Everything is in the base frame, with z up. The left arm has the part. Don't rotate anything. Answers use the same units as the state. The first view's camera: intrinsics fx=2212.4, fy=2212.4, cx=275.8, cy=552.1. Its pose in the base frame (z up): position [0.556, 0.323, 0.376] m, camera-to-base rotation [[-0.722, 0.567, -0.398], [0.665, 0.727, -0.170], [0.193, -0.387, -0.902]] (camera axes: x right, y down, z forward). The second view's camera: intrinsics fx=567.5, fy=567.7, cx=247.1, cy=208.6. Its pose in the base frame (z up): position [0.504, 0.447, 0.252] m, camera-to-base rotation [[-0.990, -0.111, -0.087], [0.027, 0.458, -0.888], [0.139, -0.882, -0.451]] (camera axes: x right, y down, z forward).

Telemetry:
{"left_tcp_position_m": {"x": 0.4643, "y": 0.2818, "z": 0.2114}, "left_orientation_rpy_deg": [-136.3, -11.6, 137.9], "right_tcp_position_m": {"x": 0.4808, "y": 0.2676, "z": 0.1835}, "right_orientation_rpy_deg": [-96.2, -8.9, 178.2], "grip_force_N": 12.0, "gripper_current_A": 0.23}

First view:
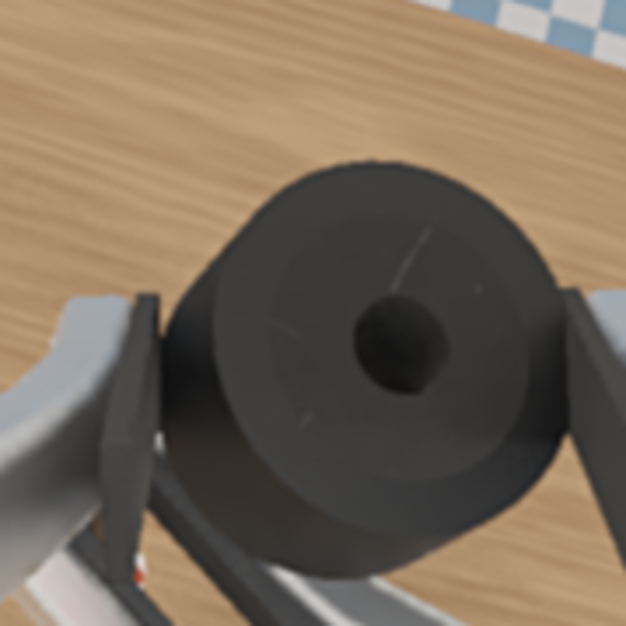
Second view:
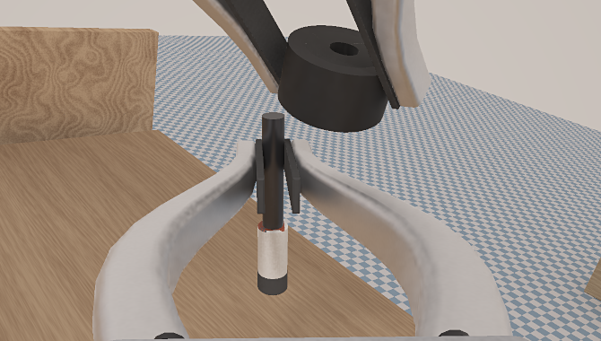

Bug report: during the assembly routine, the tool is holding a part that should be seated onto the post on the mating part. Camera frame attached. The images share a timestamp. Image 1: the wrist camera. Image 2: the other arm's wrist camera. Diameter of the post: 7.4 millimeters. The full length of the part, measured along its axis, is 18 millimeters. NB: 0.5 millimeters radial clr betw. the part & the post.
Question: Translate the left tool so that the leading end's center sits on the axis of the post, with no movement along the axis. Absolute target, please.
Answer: {"x": 0.4800, "y": 0.2694, "z": 0.2089}
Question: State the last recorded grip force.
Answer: 12.0 N
